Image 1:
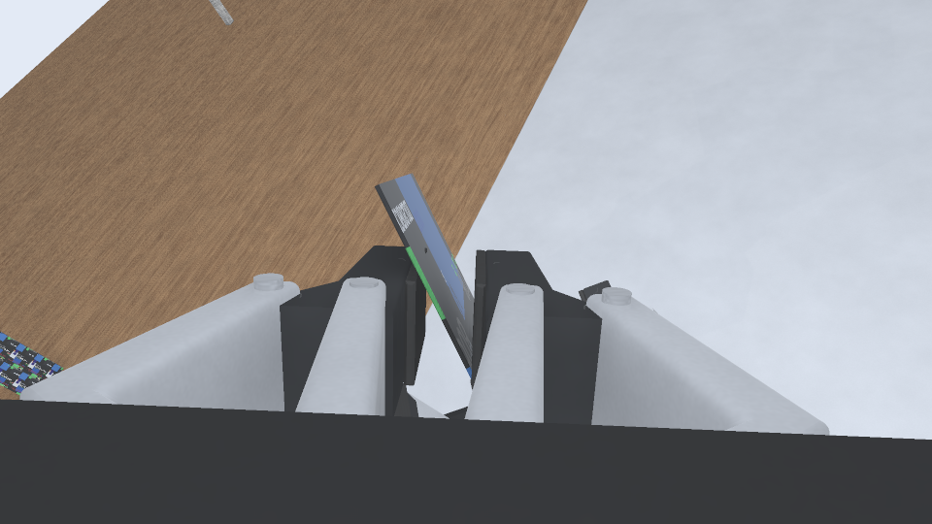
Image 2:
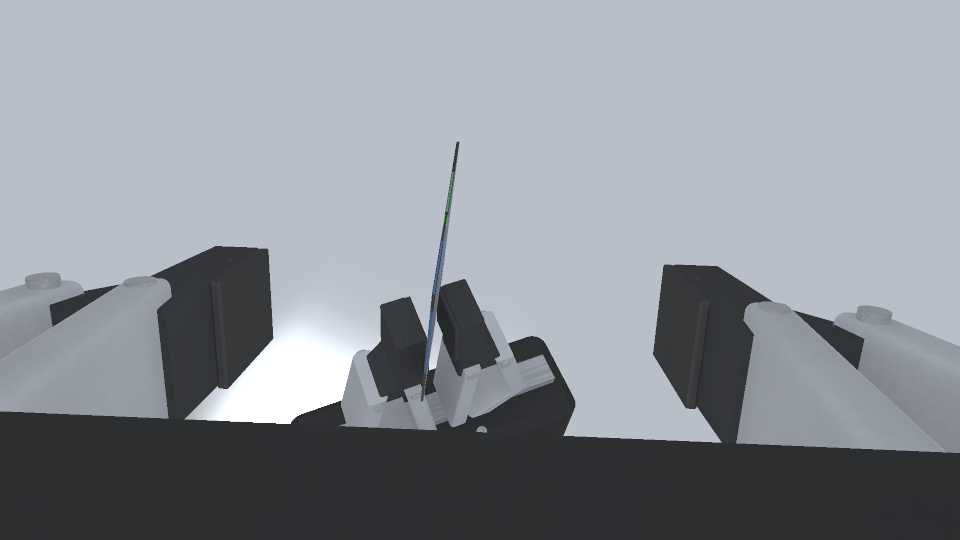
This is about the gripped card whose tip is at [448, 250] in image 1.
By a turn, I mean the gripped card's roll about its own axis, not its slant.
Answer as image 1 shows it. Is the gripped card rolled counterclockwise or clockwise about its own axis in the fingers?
Counterclockwise
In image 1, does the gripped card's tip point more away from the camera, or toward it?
Away
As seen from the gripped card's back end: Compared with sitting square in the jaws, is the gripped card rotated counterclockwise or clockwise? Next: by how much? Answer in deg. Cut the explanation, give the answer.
Counterclockwise, 28°
